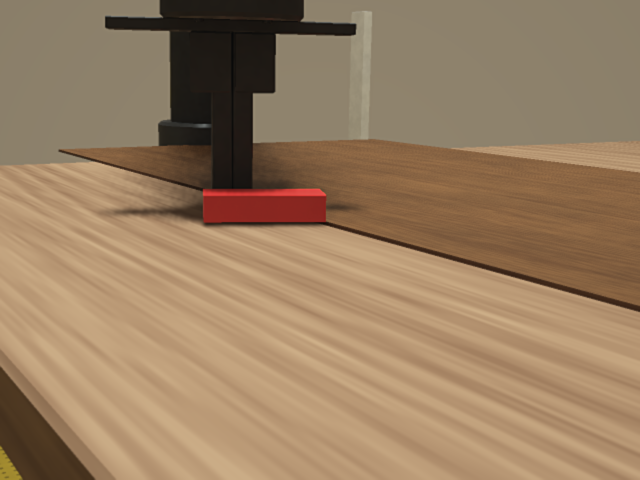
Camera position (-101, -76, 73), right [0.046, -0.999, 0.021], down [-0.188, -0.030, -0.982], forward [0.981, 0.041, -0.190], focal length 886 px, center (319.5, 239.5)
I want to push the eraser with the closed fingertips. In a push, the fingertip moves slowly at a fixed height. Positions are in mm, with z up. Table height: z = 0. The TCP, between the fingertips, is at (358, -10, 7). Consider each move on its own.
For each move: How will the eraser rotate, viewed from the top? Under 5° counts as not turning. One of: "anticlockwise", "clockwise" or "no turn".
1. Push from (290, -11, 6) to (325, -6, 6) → clockwise
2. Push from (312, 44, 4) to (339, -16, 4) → clockwise
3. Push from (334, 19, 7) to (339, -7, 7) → clockwise
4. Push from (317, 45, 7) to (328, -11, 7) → no turn
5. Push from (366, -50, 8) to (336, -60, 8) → clockwise
